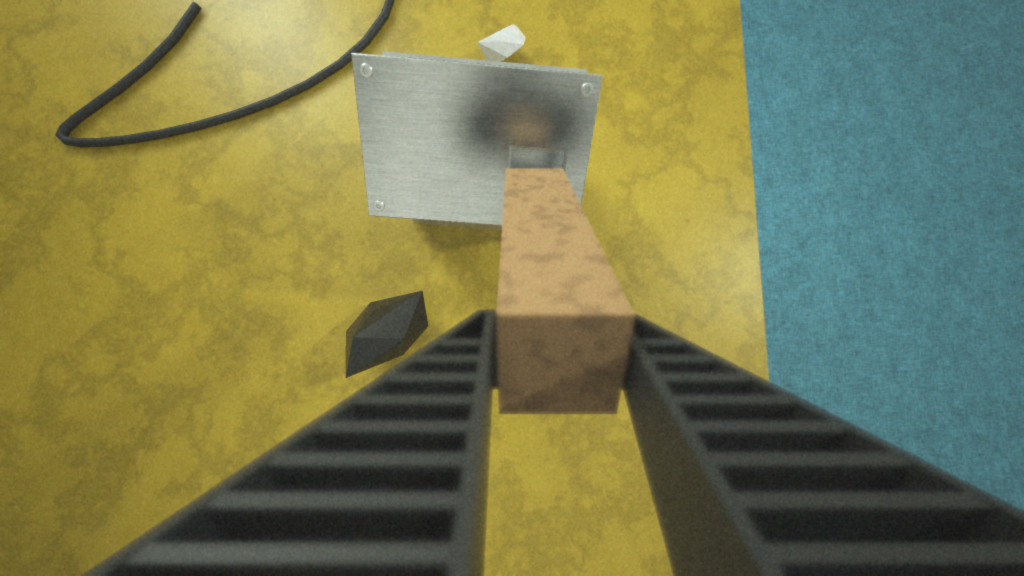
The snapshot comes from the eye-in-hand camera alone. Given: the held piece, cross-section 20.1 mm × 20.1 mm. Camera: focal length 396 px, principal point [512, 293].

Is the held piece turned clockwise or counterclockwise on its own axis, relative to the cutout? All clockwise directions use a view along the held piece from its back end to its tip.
counterclockwise
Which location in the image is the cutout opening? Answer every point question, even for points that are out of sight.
[535, 177]
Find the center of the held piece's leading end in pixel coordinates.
[533, 196]
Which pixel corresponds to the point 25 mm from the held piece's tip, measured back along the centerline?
[537, 219]
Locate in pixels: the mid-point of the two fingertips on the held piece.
[552, 323]
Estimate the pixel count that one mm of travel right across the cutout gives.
2.3
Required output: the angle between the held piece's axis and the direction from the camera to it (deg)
16.5
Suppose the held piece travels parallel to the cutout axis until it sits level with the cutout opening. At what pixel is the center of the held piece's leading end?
[530, 175]
